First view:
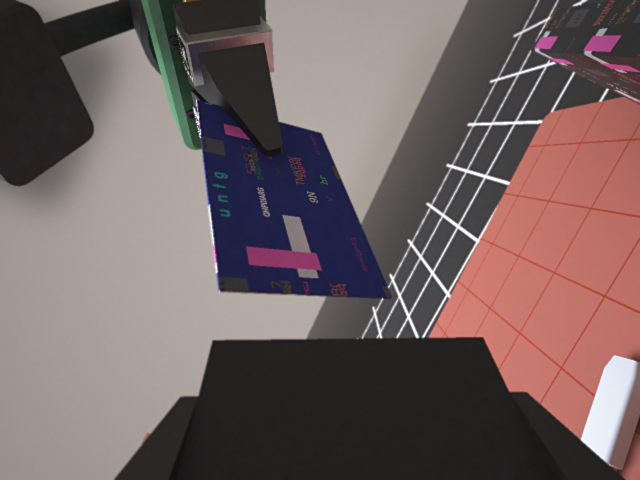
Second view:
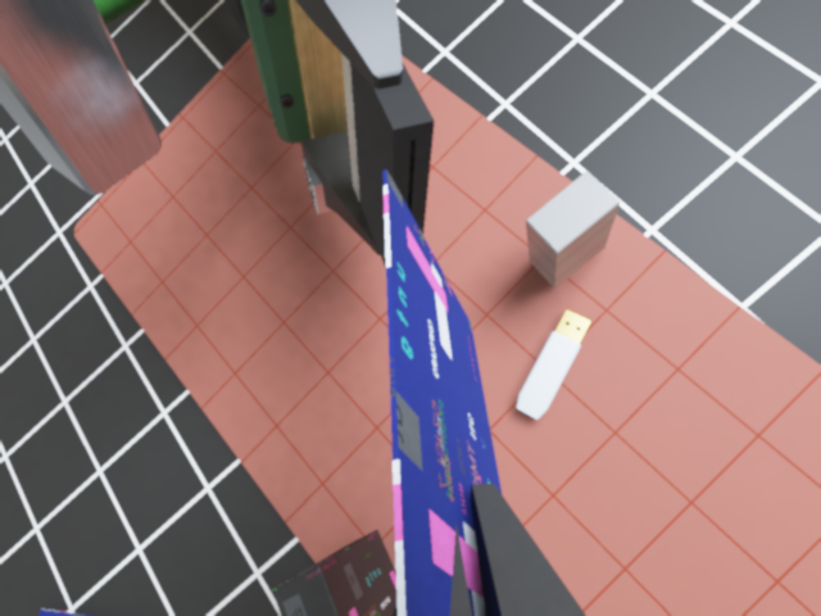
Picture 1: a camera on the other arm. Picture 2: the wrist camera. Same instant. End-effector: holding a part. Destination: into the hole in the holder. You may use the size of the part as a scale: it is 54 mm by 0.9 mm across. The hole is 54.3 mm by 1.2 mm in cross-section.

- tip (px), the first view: (315, 295)
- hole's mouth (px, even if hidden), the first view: (347, 352)
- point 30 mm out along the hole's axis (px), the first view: (339, 272)
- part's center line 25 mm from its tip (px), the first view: (296, 228)
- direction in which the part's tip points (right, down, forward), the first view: [0.25, 0.76, -0.61]
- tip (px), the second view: (433, 257)
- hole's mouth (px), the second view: (409, 217)
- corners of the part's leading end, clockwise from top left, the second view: (385, 175), (389, 173), (469, 319), (466, 320)
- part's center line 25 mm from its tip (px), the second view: (443, 336)
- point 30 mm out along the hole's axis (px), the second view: (449, 308)
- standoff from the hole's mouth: 19 mm
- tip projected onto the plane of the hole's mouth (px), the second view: (407, 200)
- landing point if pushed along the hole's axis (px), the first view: (317, 350)
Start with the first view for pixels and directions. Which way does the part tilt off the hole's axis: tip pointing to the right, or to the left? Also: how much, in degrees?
12.1° right
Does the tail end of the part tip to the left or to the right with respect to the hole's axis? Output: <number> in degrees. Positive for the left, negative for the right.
12.1
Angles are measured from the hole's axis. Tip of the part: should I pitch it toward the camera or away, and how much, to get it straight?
Toward, 17.8°
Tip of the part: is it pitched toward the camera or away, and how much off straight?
Away, 17.8°
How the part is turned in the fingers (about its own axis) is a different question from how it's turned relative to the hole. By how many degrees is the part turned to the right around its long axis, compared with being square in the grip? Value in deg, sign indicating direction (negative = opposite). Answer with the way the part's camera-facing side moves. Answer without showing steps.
23.3
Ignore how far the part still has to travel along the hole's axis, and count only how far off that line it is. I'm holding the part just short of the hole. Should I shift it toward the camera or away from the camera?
I should shift it away from the camera.
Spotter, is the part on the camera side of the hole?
Yes
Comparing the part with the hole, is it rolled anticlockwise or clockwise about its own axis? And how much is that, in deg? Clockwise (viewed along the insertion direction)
23.3° anticlockwise
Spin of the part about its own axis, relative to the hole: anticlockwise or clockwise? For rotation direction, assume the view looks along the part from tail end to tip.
anticlockwise
